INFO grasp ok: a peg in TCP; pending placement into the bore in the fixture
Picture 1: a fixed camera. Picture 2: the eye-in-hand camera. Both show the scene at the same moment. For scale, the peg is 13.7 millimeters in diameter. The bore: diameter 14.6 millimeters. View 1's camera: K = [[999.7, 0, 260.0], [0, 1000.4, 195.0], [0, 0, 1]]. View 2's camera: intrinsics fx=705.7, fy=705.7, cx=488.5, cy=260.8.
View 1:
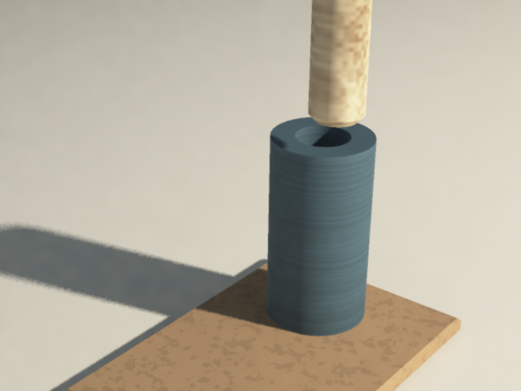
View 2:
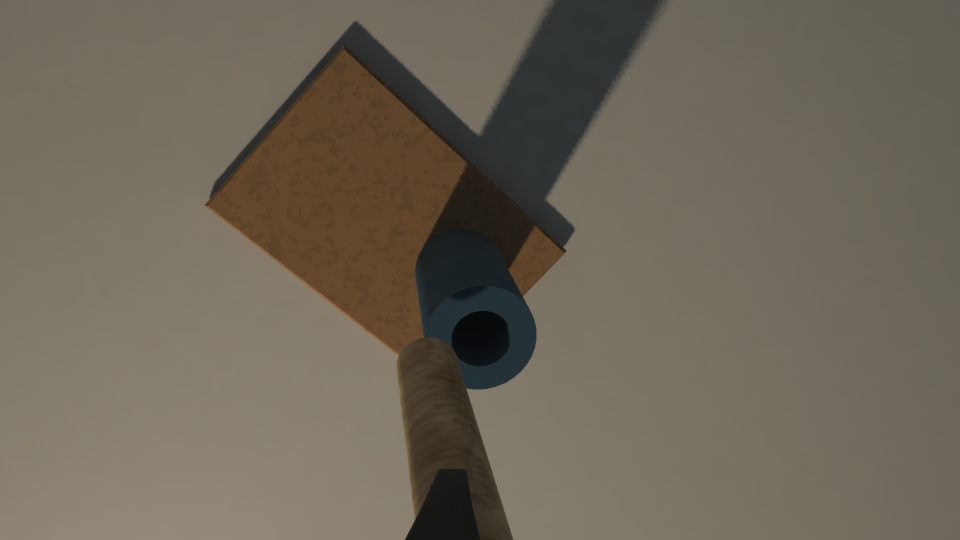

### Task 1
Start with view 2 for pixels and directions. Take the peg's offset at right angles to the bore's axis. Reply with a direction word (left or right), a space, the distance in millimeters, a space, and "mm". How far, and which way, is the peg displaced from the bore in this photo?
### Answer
left 13.7 mm
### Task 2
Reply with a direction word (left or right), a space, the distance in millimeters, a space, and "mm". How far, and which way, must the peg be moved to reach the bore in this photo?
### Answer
right 13.7 mm
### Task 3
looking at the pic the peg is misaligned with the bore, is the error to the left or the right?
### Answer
to the left
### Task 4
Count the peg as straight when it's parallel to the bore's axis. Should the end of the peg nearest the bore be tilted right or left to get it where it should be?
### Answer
right
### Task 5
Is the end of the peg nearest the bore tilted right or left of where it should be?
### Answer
left
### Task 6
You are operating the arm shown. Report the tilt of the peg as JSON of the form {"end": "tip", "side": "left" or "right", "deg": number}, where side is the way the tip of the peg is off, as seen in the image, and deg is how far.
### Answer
{"end": "tip", "side": "left", "deg": 2}
